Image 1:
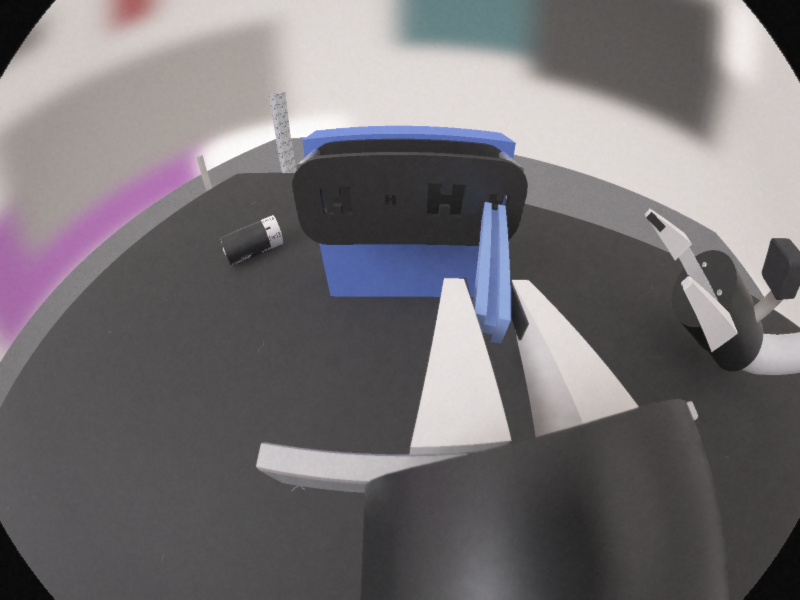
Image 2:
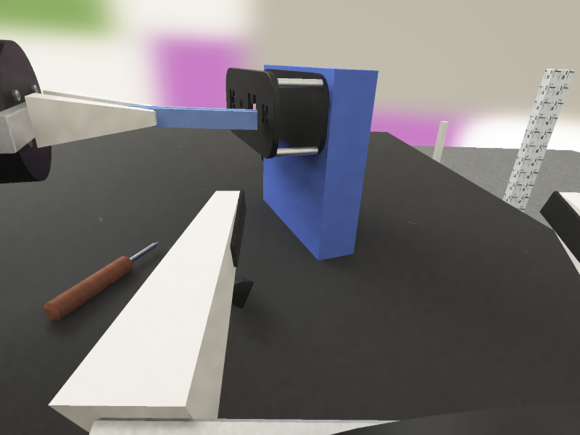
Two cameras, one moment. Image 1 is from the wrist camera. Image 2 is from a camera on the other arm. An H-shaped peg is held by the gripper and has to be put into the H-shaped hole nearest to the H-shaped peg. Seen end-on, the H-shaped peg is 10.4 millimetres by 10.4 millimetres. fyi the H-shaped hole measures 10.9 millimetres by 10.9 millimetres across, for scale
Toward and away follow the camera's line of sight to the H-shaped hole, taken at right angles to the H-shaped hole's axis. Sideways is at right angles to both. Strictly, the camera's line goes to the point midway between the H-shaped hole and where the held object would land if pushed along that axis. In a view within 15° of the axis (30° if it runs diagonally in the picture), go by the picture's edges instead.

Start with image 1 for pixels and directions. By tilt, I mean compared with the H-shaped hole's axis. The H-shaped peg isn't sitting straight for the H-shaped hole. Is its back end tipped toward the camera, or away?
Toward
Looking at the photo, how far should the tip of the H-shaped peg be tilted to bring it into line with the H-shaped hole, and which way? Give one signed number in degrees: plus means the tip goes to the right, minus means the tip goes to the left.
-12°
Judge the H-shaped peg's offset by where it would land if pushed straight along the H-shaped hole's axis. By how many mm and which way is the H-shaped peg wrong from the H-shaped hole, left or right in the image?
4.5 mm left
